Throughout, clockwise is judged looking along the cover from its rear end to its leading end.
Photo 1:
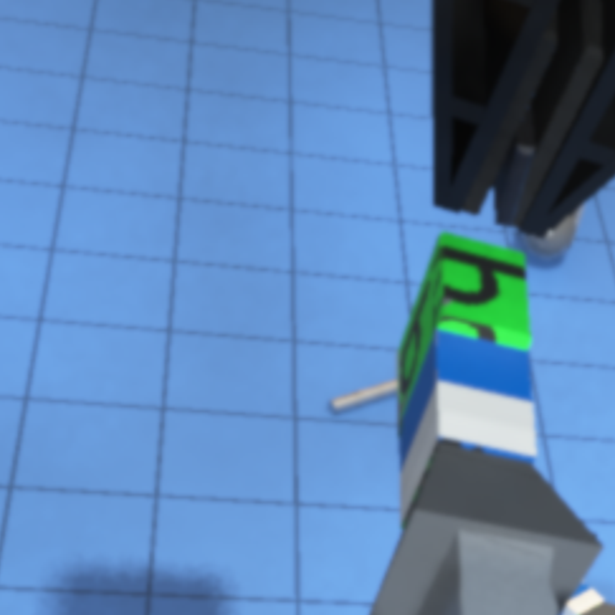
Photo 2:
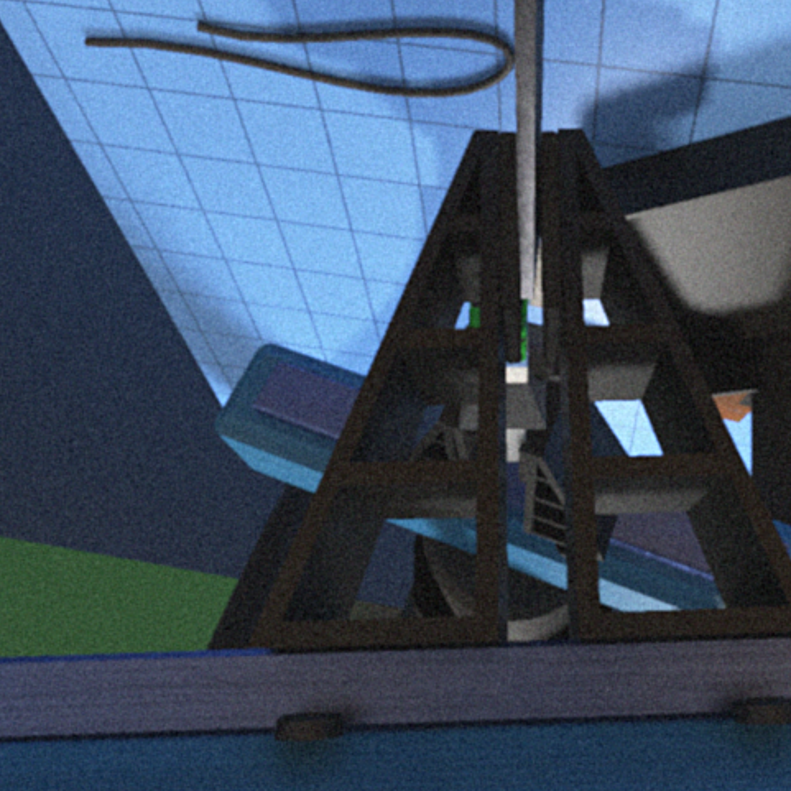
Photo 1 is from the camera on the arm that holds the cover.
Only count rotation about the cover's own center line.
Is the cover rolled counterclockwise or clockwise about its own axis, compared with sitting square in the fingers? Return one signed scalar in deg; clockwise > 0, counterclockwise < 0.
20
